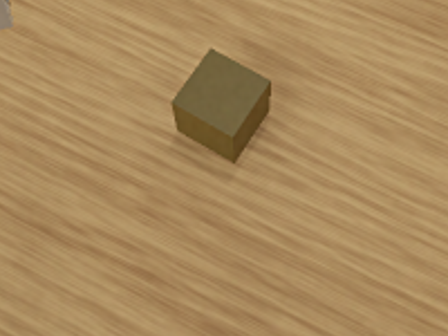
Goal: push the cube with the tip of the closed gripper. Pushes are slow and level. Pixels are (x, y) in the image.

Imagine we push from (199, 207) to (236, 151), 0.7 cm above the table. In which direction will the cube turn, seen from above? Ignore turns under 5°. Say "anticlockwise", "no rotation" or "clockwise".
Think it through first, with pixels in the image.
In the image, it goes mostly up.
The center of mass is at (222, 106). Projected to the push's height, it's at (223, 113).
The push's line passes right of the center of mass.
Pushing up, right of the center of mass, turns it counterclockwise.
Answer: anticlockwise
